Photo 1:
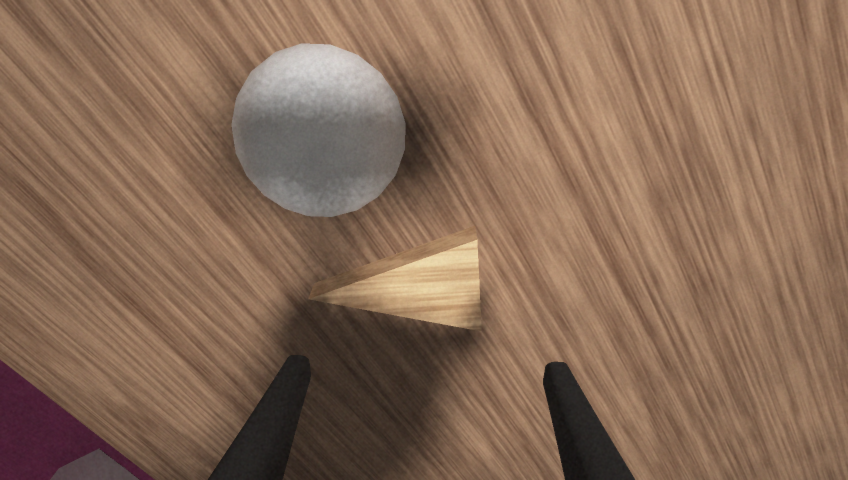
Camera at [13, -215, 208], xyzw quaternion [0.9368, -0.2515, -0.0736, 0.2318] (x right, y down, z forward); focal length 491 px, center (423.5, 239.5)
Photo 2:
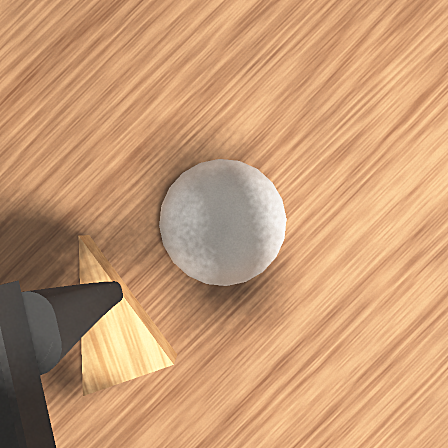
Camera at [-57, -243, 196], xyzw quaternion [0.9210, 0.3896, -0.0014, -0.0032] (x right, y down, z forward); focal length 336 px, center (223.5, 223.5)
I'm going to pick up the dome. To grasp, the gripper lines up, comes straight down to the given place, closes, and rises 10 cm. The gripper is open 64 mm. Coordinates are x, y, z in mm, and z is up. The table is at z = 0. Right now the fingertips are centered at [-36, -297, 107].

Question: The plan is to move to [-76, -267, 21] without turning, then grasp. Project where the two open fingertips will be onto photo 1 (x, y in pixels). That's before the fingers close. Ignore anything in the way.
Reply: [239, 215] and [389, 218]

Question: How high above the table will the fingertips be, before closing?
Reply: 21 mm

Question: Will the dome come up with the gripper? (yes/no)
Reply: no

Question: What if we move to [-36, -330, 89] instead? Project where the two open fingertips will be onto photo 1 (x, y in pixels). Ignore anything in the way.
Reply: [382, 396] and [574, 401]

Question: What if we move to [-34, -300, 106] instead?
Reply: [326, 370] and [557, 376]

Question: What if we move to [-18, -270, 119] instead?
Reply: [291, 298] and [580, 305]

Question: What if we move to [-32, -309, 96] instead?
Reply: [353, 365] and [565, 370]

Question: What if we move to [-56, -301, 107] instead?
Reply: [264, 403] and [486, 409]

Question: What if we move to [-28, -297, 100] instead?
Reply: [339, 339] and [567, 344]

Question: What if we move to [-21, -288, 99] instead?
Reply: [343, 306] and [577, 311]
